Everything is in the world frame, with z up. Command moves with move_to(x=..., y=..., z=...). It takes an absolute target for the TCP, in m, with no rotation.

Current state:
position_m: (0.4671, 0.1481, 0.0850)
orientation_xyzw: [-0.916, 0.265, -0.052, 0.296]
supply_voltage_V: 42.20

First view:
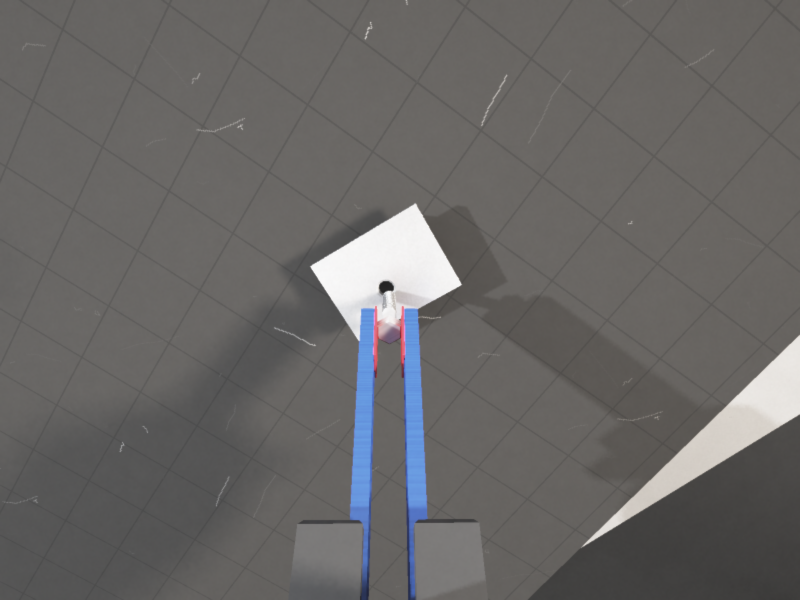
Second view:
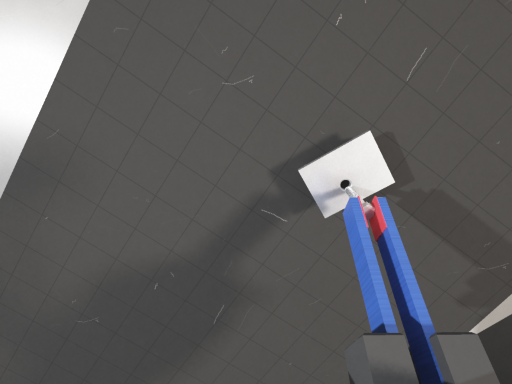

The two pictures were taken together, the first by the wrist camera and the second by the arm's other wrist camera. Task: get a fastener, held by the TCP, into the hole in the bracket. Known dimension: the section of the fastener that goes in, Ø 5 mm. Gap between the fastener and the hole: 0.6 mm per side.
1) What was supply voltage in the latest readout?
42.20 V
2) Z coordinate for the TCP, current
0.0850 m
